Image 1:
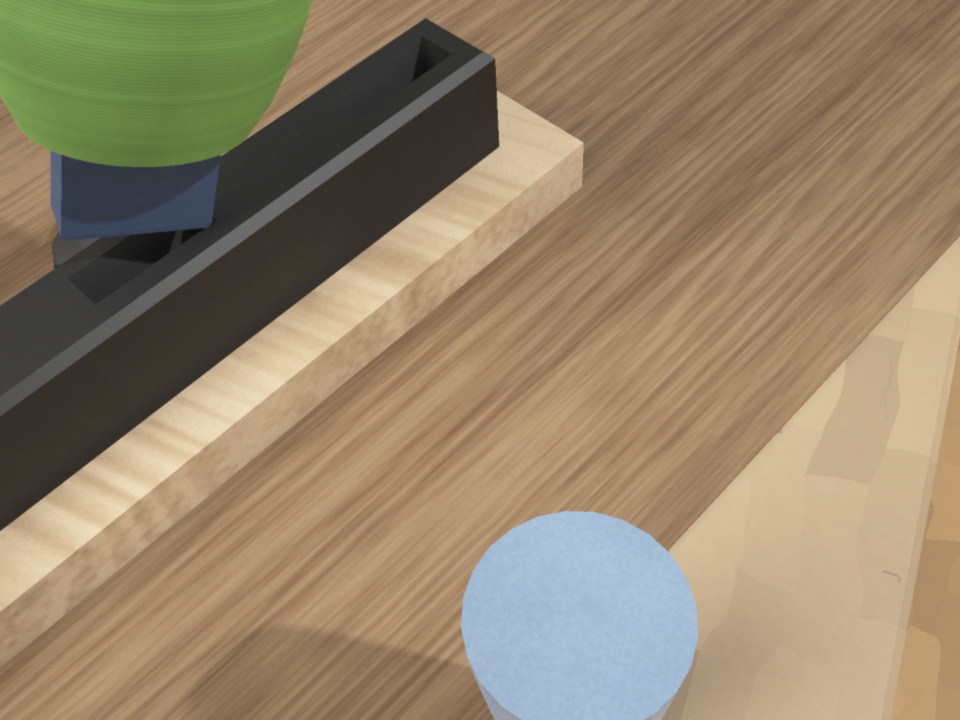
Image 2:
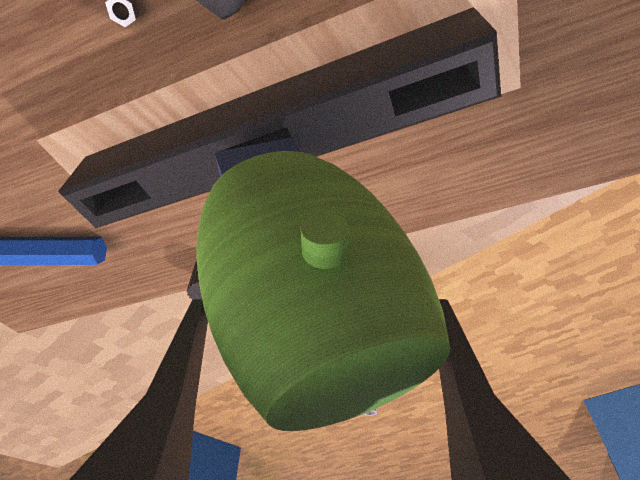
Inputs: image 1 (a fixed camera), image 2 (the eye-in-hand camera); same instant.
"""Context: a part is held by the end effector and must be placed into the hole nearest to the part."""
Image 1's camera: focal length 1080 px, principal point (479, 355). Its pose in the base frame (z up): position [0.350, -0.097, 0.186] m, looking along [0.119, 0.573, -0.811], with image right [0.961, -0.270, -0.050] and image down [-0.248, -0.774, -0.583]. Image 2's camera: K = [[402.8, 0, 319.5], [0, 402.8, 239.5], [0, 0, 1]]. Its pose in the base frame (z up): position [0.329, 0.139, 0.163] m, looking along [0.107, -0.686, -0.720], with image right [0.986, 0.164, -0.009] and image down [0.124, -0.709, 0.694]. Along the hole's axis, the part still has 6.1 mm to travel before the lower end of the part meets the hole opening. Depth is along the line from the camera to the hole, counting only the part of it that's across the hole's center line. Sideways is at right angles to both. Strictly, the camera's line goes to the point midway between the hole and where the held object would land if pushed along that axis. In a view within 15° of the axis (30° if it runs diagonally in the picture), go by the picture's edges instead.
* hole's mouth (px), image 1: (143, 248)
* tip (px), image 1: (132, 219)
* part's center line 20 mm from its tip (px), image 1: (138, 132)
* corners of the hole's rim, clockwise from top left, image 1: (67, 278), (187, 196), (217, 219), (95, 305)
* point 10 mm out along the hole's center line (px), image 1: (126, 212)
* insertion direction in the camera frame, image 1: [0.05, 0.58, 0.81]
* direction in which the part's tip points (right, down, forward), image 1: [-0.27, 0.68, 0.68]
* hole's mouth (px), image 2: (257, 150)
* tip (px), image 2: (255, 154)
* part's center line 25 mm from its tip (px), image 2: (273, 194)
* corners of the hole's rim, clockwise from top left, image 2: (216, 151), (286, 127), (297, 149), (229, 171)
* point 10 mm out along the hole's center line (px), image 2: (253, 165)
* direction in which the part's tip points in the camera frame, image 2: [-0.34, -0.64, 0.68]
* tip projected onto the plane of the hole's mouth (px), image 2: (257, 145)
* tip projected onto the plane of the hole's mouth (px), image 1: (142, 241)

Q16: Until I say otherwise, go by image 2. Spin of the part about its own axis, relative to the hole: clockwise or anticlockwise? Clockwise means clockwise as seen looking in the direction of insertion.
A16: clockwise

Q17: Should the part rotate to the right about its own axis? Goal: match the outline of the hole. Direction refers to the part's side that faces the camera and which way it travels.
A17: no

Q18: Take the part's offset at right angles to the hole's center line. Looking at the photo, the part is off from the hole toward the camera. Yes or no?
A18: Yes

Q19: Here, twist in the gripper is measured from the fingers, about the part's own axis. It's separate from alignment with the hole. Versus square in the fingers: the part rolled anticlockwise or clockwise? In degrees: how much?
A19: 0.8° anticlockwise

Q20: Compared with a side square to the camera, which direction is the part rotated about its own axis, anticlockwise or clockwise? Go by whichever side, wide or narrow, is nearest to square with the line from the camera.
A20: clockwise

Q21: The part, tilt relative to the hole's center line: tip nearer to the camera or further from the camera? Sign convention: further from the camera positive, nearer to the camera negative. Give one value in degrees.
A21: 6.9

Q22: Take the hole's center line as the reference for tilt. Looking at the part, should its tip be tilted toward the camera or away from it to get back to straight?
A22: toward

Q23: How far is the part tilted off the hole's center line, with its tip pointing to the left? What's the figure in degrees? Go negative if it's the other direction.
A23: 19.5

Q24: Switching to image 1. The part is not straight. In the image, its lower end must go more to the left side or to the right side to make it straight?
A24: right

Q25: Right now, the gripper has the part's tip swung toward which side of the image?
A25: Left
